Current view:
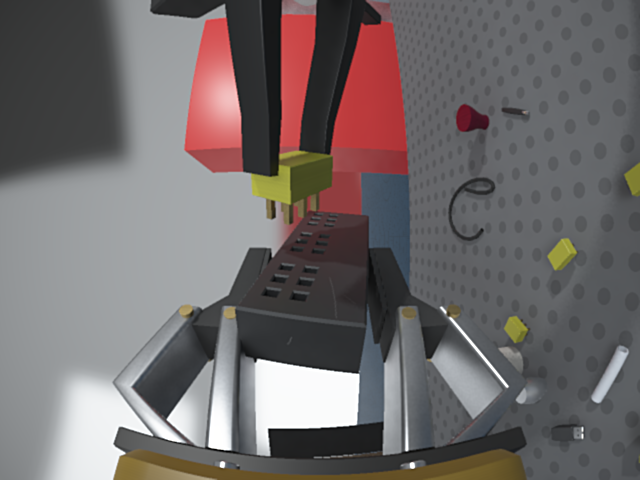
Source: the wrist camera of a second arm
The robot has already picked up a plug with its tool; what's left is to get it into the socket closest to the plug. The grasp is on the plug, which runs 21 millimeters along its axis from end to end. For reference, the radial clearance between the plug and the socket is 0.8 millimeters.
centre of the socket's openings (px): (311, 242)
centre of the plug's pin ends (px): (293, 213)
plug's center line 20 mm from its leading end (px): (293, 160)
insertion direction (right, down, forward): [-0.04, 0.93, 0.36]
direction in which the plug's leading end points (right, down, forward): [-0.03, 0.89, 0.45]
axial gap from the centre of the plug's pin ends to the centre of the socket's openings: 12.3 mm
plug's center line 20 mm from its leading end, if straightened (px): (294, 159)
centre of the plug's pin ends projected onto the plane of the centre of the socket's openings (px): (293, 244)

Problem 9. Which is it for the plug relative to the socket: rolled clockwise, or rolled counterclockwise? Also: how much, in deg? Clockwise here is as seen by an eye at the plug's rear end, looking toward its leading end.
clockwise, 24 degrees

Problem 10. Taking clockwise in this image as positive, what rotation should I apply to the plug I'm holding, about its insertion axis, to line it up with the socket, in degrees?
-24°

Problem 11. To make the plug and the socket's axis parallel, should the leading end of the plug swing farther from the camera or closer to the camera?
closer

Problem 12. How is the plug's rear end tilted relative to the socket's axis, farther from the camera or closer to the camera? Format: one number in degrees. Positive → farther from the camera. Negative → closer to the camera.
-6

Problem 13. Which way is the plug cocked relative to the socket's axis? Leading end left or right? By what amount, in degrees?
right, 1 degree

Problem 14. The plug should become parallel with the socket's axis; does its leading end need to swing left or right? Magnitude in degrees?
left, 1 degree

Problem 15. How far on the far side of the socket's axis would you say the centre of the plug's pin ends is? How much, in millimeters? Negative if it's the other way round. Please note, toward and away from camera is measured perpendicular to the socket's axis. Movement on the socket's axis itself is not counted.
-2.4

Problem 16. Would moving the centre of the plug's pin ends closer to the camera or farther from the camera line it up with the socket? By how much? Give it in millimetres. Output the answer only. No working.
farther, 2.4 mm

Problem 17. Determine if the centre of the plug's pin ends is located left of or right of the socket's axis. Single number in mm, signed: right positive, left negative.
-7.1
